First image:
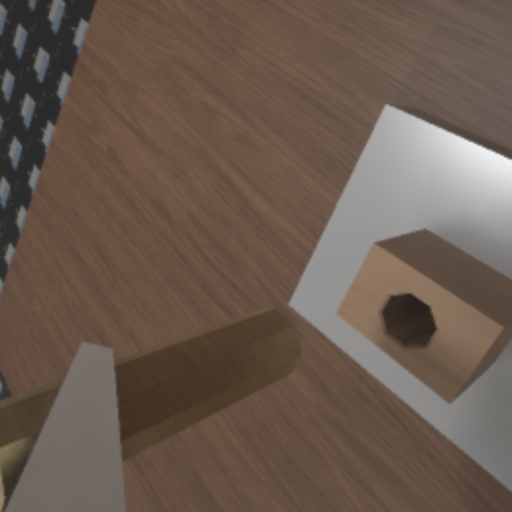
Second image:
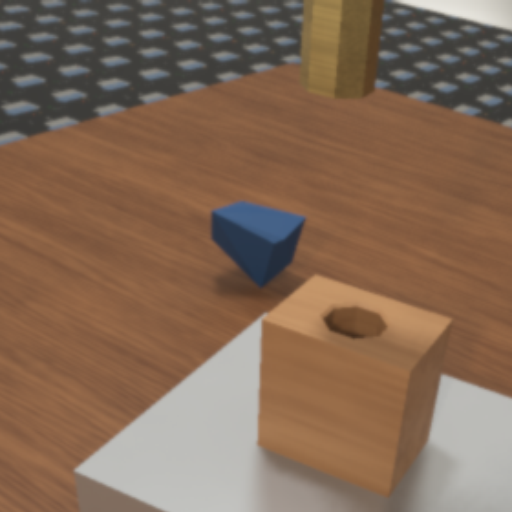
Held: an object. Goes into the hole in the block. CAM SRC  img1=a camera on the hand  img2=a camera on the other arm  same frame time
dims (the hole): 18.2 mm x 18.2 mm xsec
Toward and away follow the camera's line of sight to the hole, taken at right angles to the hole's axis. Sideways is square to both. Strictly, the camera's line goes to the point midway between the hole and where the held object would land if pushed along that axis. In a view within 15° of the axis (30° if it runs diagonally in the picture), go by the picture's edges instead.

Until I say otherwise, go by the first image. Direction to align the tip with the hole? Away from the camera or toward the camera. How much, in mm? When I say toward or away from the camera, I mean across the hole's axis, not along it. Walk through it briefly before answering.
The first image: tip at [272, 341], hole at [406, 320]
The second image: tip at [336, 87], hole at [355, 319]
Let g be the gap along the axis, d the offset away from the first image's camera, and s the offset downward in the first image
s ≈ -11.7 mm
In the first image it looks 34.3 mm out along the axis: 0.47 g + 0.88 d + 0.05 s = 34.3
In the second image it looks 58.3 mm out along the axis: 0.86 g - 0.32 d - 0.39 s = 58.3
Solving: g = 64.4 mm, d = 5.2 mm
Answer: toward, 5.2 mm
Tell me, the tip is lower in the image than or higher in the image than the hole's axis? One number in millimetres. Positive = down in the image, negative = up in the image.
-11.7
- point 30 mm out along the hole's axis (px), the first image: [367, 342]
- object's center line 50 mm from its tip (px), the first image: [137, 399]
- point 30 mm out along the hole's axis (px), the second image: [366, 226]
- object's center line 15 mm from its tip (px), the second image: [342, 23]
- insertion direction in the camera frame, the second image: [-0.10, 0.78, 0.62]
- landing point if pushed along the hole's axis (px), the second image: [318, 306]
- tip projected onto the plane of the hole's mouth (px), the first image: [376, 296]
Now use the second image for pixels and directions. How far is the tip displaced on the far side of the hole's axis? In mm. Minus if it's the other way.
5.8
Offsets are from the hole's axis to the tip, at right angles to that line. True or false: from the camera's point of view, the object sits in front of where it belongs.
False
